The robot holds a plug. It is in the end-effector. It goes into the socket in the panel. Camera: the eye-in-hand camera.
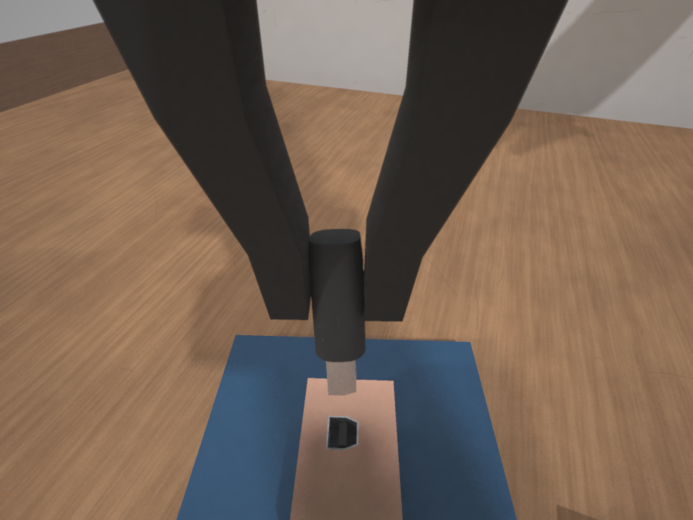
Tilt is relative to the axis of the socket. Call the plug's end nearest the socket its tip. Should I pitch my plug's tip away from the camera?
Yes.

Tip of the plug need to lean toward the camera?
No

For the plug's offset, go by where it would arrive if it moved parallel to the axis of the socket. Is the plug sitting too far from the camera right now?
Yes

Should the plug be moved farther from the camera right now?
No

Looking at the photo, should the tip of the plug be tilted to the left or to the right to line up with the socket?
To the left.

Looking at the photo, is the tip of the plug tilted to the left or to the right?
To the right.

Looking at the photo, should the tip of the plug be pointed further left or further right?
It should be pointed further left.
